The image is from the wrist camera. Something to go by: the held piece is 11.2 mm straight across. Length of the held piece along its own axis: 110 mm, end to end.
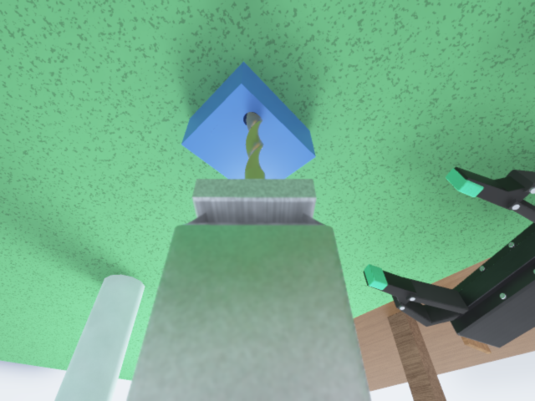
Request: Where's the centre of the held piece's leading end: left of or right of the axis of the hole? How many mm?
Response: Right, 2.0 mm
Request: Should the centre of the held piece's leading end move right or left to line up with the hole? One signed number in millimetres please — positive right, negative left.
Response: -2.0
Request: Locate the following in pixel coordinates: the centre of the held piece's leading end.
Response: (254, 116)
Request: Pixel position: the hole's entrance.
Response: (251, 119)
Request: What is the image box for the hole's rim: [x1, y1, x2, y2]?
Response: [243, 111, 259, 127]
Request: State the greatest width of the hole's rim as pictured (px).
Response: 17 px
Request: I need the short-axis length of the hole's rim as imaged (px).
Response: 15 px
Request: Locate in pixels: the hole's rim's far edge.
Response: (251, 127)
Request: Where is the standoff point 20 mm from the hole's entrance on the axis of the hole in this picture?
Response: (251, 135)
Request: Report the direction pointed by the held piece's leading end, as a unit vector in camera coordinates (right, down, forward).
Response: [-0.02, -0.73, 0.68]
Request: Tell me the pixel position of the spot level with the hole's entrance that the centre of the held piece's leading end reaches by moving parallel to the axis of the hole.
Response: (254, 116)
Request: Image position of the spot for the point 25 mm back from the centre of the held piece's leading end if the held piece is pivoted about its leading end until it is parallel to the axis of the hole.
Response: (254, 136)
